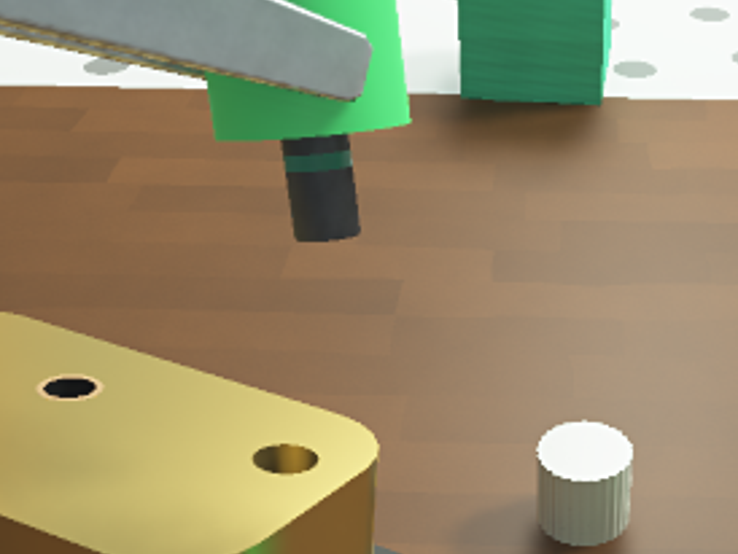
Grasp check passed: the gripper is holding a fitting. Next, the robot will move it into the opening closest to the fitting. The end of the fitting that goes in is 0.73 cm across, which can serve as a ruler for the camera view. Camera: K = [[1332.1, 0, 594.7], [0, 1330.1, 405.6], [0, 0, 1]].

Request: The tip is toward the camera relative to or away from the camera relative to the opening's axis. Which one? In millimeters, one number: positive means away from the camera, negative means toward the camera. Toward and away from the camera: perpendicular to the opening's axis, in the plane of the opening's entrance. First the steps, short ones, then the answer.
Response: Tip at [328, 236], opening at [285, 459]
Gap along the axis ≈ 27.8 mm
Pushed straight in, it lands at [319, 459]
Its miss has a component of 0.4 px away from the camera
Scale that way ≈ 3.89 px/mm
Offset = 0.4 / 3.89 = 0.1 mm
Answer: 0.1

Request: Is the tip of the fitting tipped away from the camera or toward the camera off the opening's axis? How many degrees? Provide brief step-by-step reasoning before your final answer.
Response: If it were straight, the fitting would be seen about 72° from end-on
It's seen about 82° from end-on
Its tail end leans 82 - 72 = 10° away from the camera, so its tip points toward the camera
Answer: toward, 10 degrees

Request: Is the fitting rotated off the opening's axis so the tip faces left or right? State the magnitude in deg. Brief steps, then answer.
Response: Tip at [328, 236]
10 mm back along its center line: [315, 145]
If it were straight, that would be at [331, 148]
The difference has a component of 15.5 px left
At about 9.47 px/mm, that's 15.5 / 9.47 = 1.6 mm
Its tail end leans asin(1.6 / 10) = 9° that way, so its tip points right
Answer: right, 9 degrees
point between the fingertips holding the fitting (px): [333, 72]
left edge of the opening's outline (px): [251, 458]
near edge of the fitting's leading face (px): [327, 241]
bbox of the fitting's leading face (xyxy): [294, 231, 360, 242]
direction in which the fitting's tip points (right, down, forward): [0.08, 0.96, 0.28]
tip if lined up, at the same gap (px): [291, 235]
